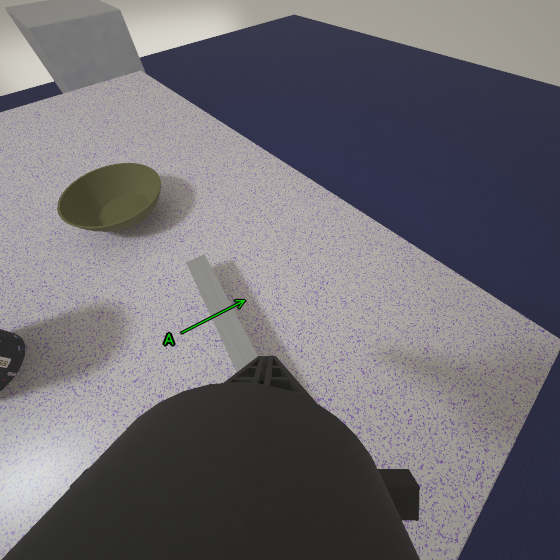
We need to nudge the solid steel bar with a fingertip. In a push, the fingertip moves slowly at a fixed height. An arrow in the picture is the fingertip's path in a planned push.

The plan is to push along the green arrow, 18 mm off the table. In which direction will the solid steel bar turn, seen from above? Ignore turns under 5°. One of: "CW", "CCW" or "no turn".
CW

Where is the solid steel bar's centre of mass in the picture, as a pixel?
(231, 329)
